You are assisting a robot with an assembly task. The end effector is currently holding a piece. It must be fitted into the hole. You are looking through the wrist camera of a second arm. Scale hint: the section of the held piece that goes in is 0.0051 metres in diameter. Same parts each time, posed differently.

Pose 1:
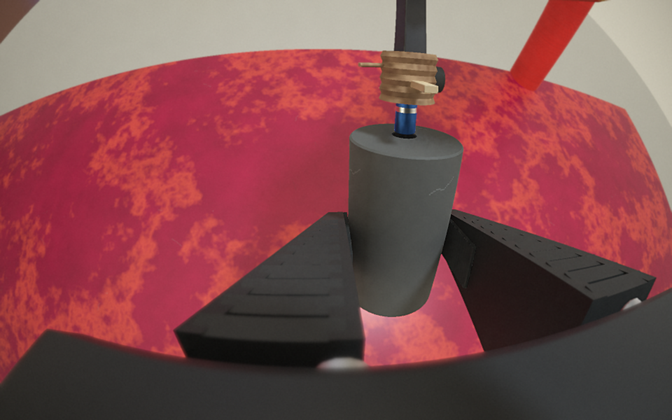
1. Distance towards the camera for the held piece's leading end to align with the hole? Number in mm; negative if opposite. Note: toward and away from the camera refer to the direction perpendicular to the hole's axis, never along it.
0
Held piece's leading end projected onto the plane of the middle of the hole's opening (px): [404, 135]

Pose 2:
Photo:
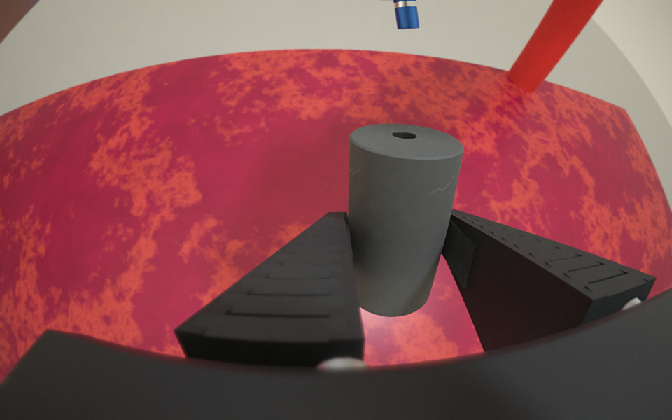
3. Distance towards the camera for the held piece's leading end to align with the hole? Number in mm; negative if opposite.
1
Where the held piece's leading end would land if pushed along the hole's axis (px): [403, 133]

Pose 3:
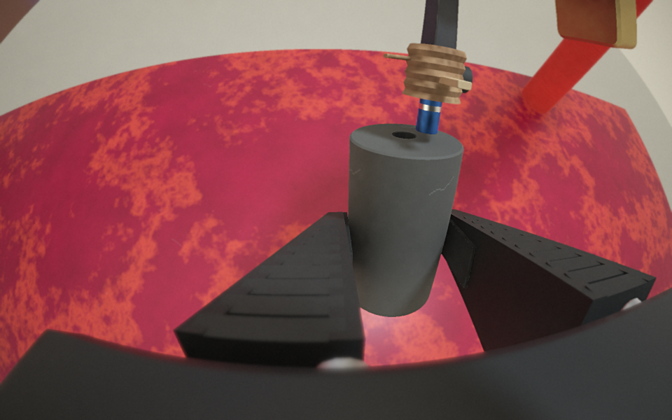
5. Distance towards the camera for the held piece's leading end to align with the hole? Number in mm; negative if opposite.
-3
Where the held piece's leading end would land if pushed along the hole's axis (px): [425, 141]
